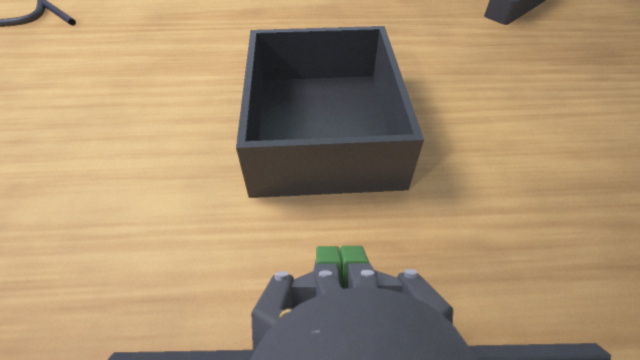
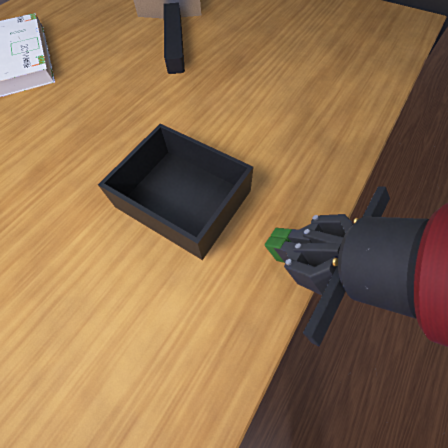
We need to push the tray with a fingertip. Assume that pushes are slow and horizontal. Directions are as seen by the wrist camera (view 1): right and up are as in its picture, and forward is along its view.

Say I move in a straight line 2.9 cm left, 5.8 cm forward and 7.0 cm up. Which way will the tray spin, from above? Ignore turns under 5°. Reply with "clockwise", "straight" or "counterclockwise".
clockwise

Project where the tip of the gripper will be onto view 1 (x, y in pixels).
(286, 131)

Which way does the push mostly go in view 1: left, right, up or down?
up

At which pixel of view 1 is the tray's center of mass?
(323, 110)
